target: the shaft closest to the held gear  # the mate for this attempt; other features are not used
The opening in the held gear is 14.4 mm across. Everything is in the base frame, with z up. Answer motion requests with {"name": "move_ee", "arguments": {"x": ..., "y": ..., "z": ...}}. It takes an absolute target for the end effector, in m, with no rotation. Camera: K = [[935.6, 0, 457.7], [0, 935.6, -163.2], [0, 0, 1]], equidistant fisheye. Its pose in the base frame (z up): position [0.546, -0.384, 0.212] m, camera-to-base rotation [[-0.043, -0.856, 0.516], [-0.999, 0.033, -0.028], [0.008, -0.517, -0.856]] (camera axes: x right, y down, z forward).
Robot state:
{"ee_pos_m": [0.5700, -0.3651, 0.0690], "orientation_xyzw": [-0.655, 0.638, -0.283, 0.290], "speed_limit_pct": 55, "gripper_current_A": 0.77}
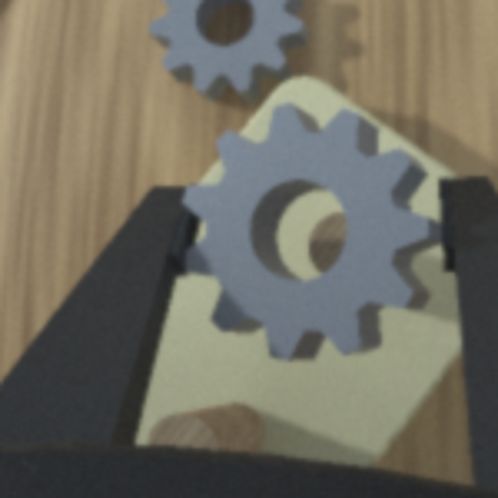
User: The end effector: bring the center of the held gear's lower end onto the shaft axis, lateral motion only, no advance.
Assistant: {"name": "move_ee", "arguments": {"x": 0.5701, "y": -0.3667, "z": 0.0690}}

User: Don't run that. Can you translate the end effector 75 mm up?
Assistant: {"name": "move_ee", "arguments": {"x": 0.5700, "y": -0.3651, "z": 0.1440}}
